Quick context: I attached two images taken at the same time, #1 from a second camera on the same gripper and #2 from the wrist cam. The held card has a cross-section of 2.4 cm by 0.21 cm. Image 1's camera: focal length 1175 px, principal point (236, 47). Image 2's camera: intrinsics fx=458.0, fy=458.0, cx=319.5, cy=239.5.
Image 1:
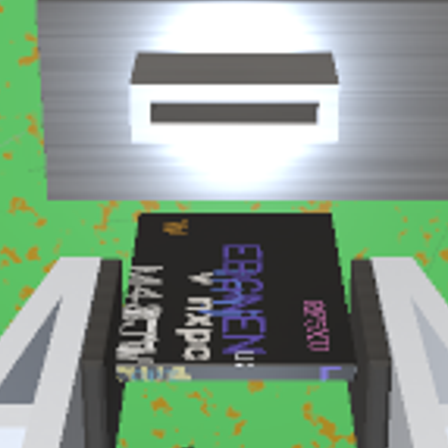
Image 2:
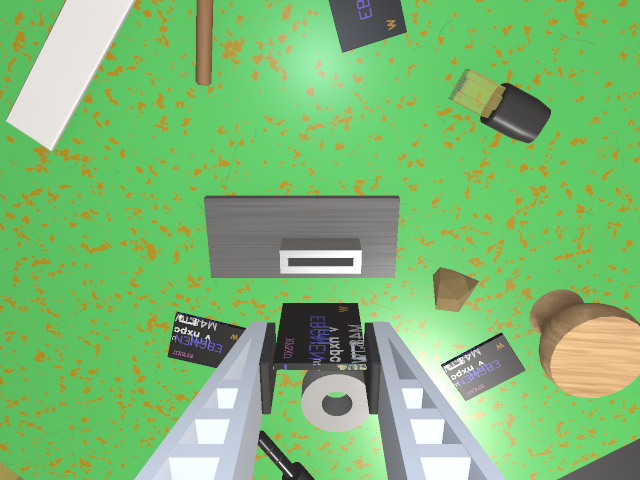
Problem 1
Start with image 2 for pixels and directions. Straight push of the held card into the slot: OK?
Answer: Yes. It's lined up and straight, so guide it straight in.
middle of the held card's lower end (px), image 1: (235, 219)
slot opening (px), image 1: (234, 113)
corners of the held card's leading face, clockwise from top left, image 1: (139, 211), (331, 211), (330, 226), (139, 226)
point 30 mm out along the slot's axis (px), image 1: (234, 206)
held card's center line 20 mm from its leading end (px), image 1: (236, 307)
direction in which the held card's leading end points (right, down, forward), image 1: [0.00, -0.34, 0.94]
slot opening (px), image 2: (320, 262)
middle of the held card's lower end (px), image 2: (320, 305)
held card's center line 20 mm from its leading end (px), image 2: (320, 340)
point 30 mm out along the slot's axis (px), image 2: (320, 299)
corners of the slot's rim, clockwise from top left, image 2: (288, 258), (353, 258), (352, 266), (288, 266)
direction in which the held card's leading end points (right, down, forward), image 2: [0.00, -0.36, 0.93]
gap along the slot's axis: 33.8 mm
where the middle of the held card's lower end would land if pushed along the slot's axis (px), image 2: (320, 262)
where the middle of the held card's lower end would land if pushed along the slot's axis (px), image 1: (235, 112)
